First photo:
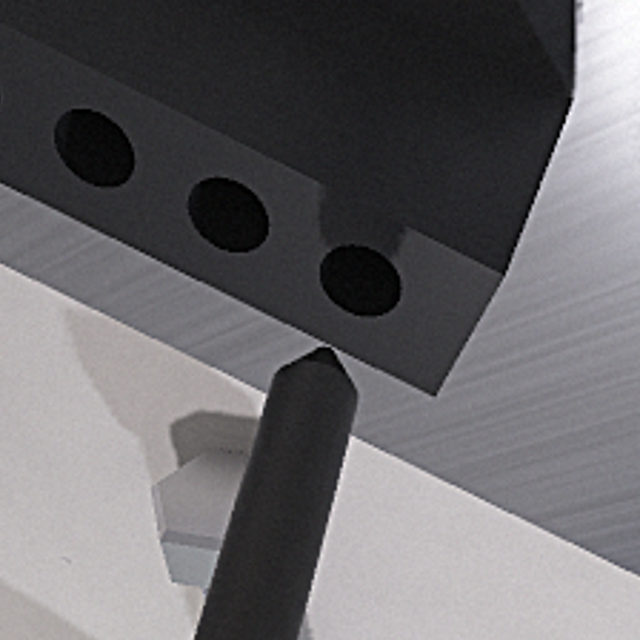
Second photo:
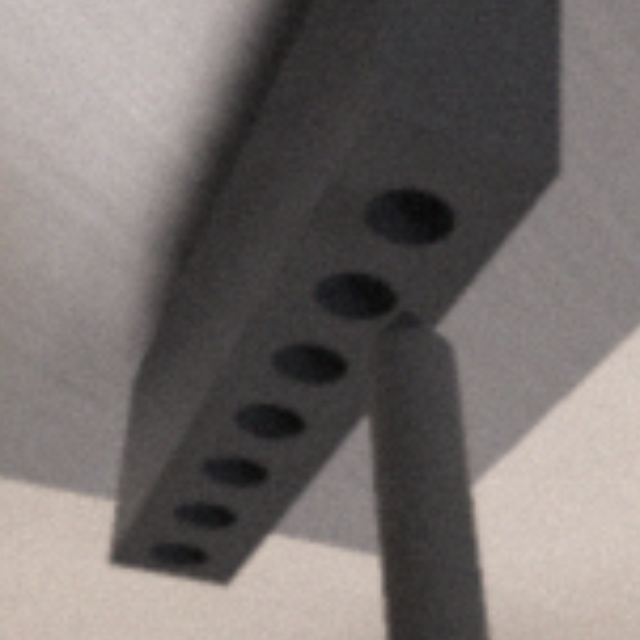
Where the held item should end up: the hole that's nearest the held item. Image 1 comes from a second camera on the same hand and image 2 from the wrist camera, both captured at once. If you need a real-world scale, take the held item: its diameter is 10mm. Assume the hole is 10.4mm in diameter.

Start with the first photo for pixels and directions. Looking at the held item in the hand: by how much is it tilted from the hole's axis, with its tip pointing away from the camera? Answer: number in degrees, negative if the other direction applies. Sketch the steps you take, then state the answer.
Tip at (325, 352)
30 mm back along its center line: (266, 568)
If it were straight, that would be at (233, 541)
The difference has a component of 12.1 px further from the camera
At about 5.96 px/mm, that's 12.1 / 5.96 = 2.0 mm
Its tail end leans asin(2.0 / 30) = 4° that way, so its tip points nearer to the camera
=> -4

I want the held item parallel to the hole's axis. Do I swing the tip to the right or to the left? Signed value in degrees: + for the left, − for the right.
-8
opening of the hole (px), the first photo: (360, 281)
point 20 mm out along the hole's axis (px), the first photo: (306, 390)
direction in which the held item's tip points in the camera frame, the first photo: [0.21, -0.83, 0.51]
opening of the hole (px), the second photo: (410, 217)
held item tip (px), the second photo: (405, 315)
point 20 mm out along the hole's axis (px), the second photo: (403, 367)
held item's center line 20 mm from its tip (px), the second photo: (420, 466)
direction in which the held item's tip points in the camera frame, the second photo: [-0.13, -0.88, 0.46]
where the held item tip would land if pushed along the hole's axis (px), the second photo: (410, 217)
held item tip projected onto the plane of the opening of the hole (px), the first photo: (360, 281)

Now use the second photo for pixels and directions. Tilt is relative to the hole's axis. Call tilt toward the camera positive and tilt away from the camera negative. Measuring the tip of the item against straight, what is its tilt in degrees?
-6°

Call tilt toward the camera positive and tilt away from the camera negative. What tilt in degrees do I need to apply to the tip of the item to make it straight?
+6°
